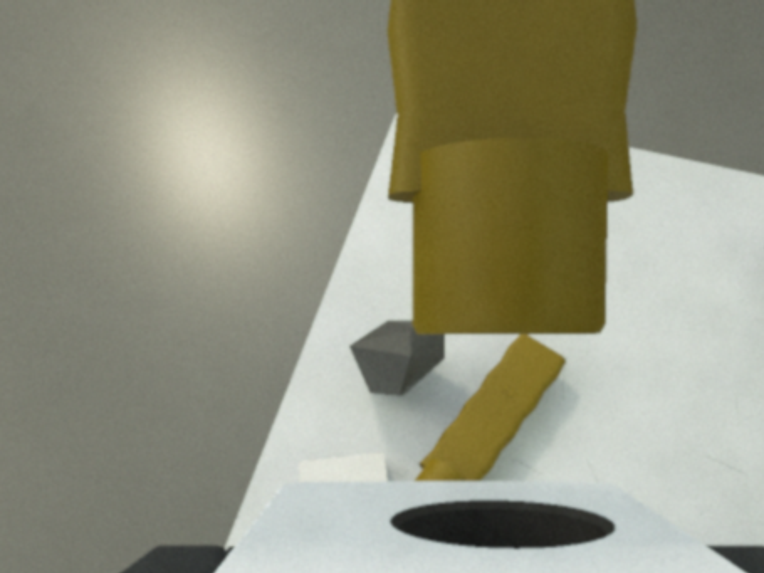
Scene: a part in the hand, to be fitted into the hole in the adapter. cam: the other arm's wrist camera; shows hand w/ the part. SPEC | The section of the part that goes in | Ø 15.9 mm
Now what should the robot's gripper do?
It's lined up and straight, so guide it straight in.
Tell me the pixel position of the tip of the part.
x=507, y=333
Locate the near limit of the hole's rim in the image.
x=500, y=546
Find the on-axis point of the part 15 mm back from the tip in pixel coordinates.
x=509, y=150
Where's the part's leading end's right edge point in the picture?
x=599, y=333
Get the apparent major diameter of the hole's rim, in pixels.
207
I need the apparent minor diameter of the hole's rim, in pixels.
45
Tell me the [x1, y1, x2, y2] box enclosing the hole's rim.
[399, 501, 606, 546]
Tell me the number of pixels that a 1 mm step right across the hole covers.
11.9
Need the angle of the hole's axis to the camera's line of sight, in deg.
78
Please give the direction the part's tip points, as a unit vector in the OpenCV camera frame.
[0.00, 1.00, 0.08]
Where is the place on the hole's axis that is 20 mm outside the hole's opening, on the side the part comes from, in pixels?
x=503, y=283
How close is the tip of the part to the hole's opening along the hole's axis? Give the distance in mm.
15.9 mm
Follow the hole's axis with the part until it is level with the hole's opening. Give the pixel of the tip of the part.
x=505, y=521
